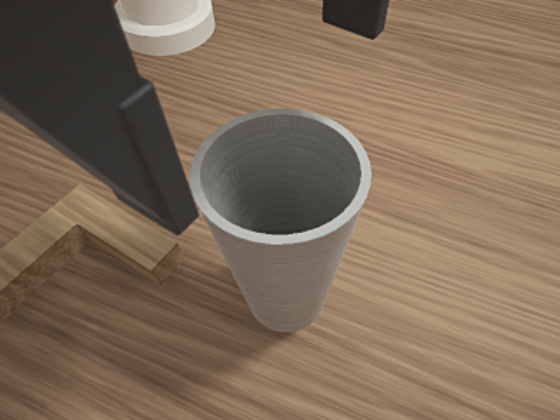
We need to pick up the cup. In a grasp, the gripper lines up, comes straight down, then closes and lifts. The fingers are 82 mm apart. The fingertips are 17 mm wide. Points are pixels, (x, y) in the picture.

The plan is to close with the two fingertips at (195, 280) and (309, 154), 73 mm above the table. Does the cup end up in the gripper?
Yes.
